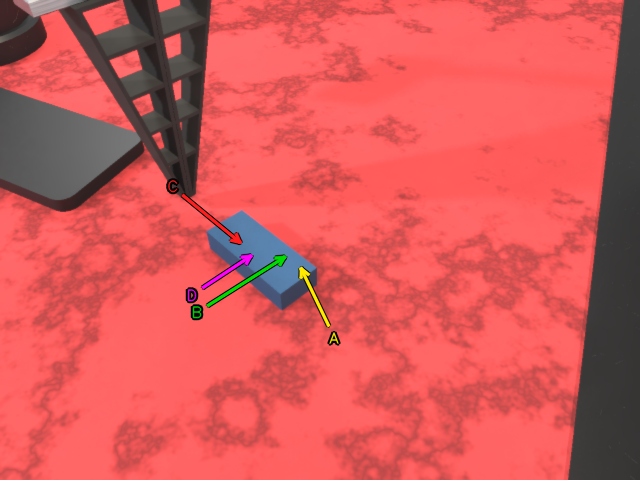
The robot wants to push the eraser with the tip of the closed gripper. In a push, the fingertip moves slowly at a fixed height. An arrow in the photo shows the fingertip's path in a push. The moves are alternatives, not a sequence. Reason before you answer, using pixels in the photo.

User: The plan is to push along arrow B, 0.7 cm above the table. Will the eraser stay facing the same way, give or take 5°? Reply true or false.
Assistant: Center of mass: (260, 257)
Path: (208, 305) to (284, 257)
Looking along the push, its line passes 0.8 cm right of the center of mass.
Pushing on the right turns it counterclockwise.
Answer: false

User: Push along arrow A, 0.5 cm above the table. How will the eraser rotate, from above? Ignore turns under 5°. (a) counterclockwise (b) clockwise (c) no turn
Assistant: Center of mass: (260, 257)
Path: (328, 325) to (301, 268)
Looking along the push, its line passes 1.7 cm right of the center of mass.
Pushing on the right turns it counterclockwise.
Answer: a
